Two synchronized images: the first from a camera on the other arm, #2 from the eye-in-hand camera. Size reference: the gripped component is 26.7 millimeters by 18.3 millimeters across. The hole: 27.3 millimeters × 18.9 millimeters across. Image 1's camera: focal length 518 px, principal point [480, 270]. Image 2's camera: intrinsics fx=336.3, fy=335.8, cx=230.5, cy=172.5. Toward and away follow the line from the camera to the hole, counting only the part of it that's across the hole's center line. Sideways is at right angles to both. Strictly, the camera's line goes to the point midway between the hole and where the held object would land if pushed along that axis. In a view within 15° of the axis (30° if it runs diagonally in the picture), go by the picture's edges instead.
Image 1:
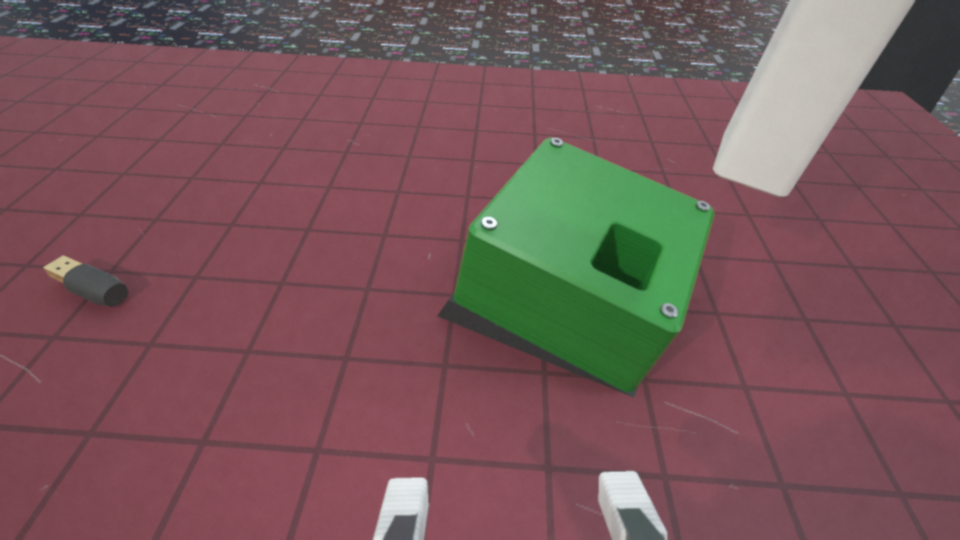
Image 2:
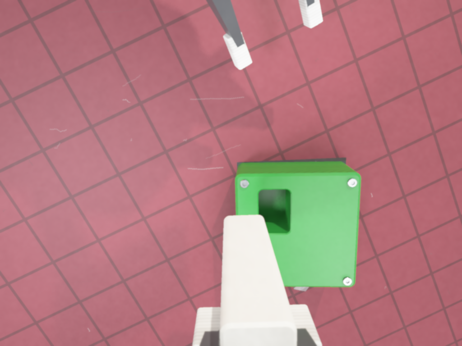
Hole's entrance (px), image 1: [628, 253]
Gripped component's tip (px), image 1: [753, 163]
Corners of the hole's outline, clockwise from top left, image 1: [613, 219], [664, 243], [645, 292], [589, 265]
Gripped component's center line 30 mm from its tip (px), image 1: [818, 47]
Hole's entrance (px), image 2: [274, 212]
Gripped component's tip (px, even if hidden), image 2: [244, 242]
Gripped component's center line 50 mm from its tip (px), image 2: [251, 306]
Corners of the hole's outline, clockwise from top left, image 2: [258, 189], [291, 189], [290, 233], [258, 233]
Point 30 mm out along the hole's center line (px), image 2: [278, 231]
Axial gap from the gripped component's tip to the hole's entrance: 44 mm
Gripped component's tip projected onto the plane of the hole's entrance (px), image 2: [246, 210]
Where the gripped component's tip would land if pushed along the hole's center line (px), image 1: [676, 277]
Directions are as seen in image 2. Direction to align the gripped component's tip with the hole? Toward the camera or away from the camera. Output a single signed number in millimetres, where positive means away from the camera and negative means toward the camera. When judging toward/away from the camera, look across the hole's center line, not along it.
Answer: 2
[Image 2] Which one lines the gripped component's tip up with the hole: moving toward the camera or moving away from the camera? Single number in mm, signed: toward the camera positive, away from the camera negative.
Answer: -2
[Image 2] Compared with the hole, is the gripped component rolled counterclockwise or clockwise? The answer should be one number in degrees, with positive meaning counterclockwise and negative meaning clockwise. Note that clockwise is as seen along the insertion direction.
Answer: 0
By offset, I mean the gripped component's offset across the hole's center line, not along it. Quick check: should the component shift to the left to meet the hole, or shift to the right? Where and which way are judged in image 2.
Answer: It should shift to the right.
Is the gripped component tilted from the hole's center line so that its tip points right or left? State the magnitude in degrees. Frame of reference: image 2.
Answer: Left, 4°
